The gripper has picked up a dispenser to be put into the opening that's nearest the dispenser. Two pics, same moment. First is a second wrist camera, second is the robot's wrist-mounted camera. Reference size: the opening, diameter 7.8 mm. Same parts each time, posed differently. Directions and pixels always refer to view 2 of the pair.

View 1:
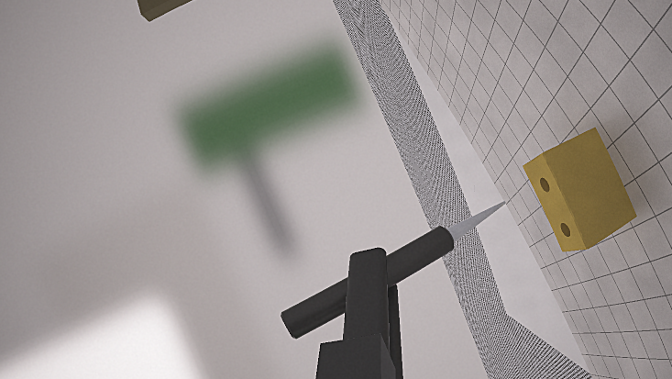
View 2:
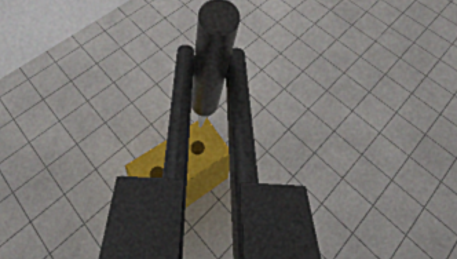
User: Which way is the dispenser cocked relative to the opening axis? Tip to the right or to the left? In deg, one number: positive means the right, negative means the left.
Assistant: -2.3
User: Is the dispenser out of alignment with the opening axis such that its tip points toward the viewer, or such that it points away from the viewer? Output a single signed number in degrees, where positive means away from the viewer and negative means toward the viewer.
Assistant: 10.8
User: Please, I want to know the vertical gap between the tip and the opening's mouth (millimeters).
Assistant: 24.3 mm

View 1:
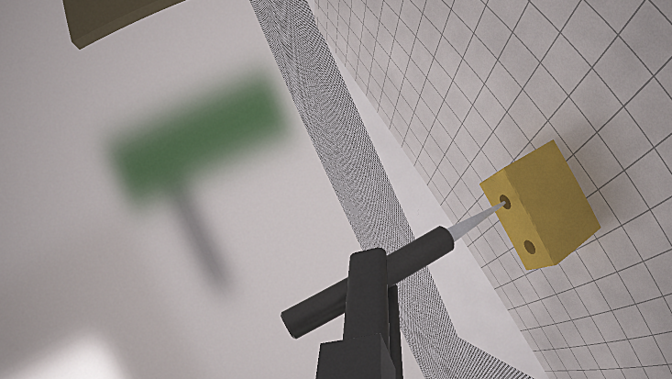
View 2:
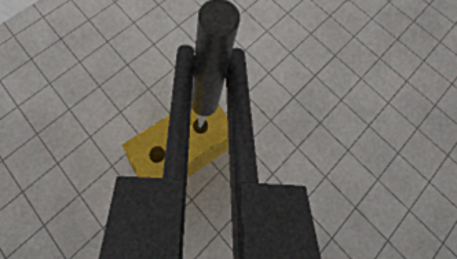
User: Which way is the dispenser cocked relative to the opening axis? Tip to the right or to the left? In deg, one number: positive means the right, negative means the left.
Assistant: 0.0
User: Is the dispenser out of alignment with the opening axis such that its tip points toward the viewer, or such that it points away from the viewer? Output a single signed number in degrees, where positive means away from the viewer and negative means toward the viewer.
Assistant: 0.0
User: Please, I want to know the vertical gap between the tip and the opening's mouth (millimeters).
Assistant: 0.4 mm

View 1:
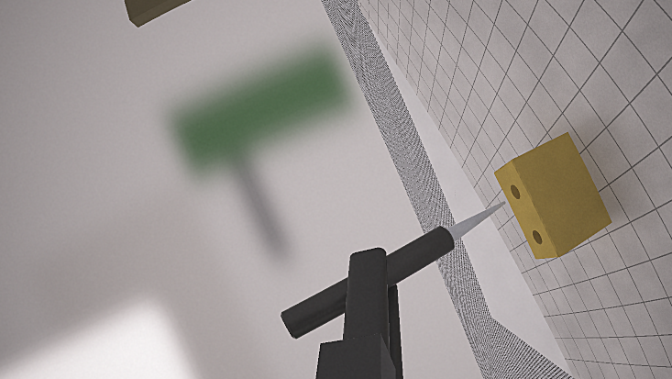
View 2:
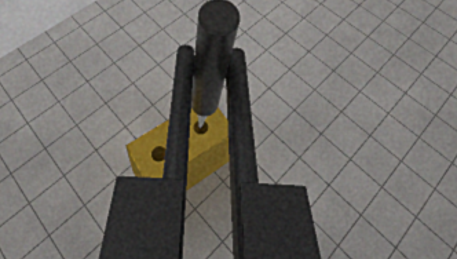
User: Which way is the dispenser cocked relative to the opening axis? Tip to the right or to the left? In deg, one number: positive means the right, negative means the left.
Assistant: -2.5
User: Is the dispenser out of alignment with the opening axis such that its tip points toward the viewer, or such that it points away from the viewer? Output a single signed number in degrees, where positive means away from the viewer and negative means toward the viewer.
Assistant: 9.5
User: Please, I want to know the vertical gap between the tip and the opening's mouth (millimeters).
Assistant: 8.9 mm

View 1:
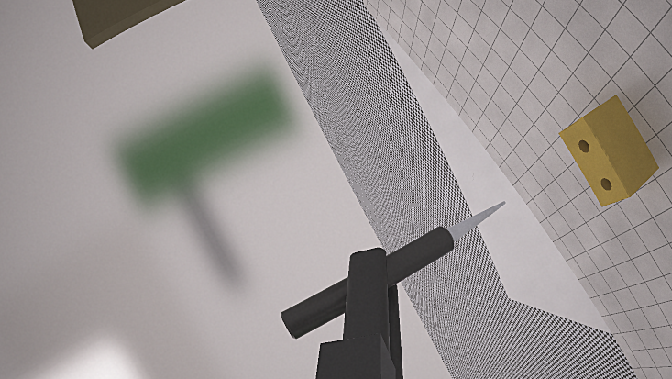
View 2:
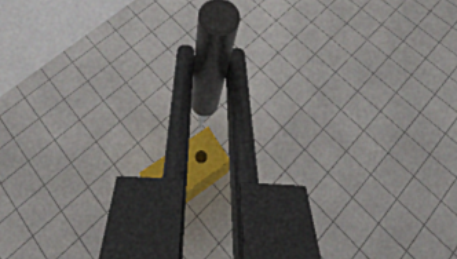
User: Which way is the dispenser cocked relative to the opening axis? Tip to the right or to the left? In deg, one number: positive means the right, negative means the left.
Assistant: -3.1
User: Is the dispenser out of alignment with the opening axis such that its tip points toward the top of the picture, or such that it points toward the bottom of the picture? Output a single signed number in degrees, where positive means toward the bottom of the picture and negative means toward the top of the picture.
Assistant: -0.6
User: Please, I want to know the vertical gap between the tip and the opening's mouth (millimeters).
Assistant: 64.9 mm

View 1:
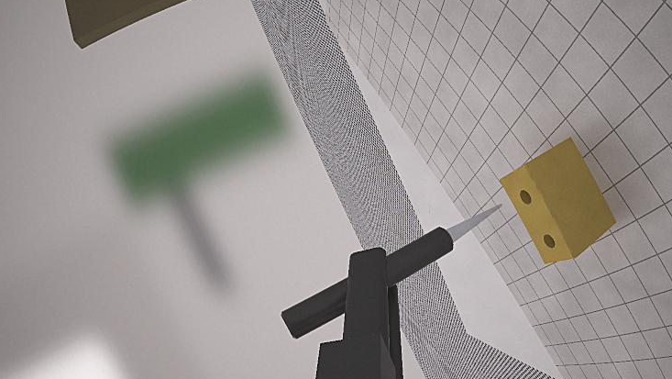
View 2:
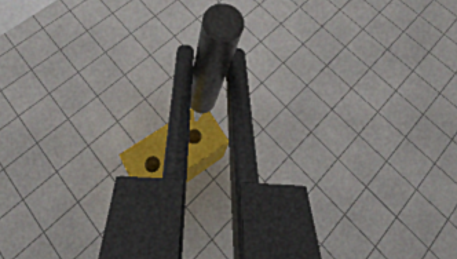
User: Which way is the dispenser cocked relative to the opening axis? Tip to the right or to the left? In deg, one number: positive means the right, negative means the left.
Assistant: -1.8
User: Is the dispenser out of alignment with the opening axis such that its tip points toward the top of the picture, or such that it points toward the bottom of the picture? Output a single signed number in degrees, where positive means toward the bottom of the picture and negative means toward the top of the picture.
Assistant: -2.3
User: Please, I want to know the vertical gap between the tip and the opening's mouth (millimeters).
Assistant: 12.0 mm

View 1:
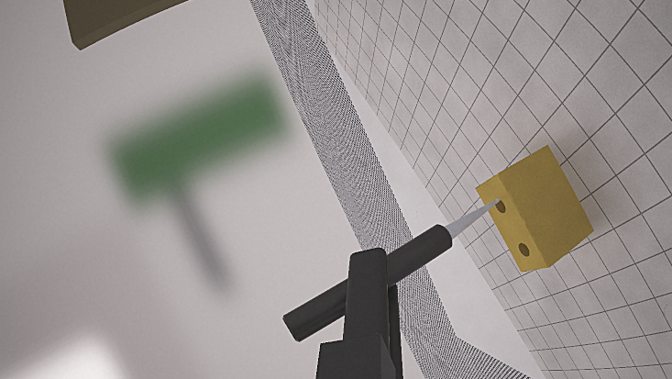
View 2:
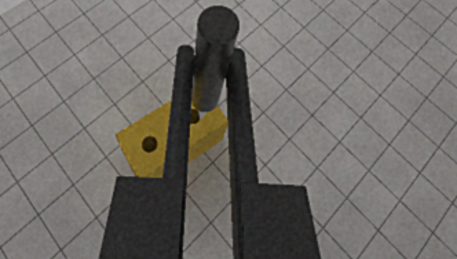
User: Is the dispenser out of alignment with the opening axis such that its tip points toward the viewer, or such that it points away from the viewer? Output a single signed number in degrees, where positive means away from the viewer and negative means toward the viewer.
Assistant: 3.2
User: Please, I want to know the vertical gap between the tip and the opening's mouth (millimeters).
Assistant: 0.6 mm
